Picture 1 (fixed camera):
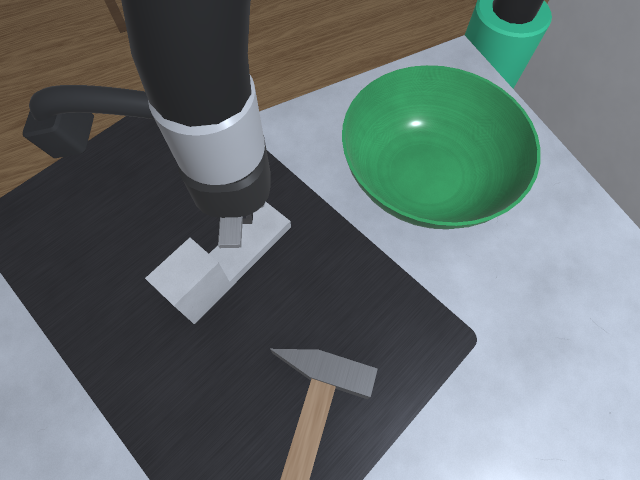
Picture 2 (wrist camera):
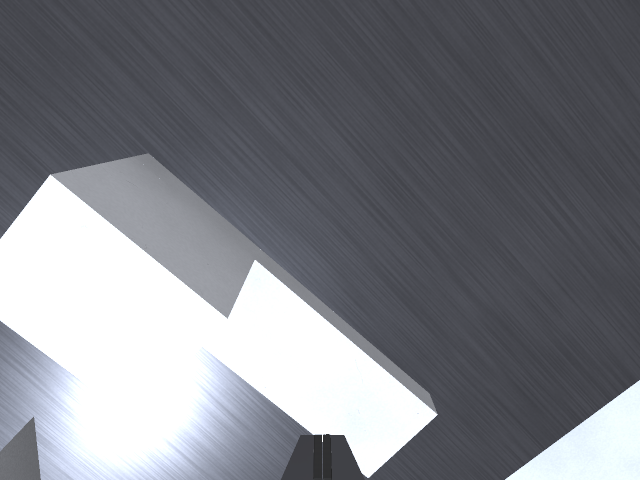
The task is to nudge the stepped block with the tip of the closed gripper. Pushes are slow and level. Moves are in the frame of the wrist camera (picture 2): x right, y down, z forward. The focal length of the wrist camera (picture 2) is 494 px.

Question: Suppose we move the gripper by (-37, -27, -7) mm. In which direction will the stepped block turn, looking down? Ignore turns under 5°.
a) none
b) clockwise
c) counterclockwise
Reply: a
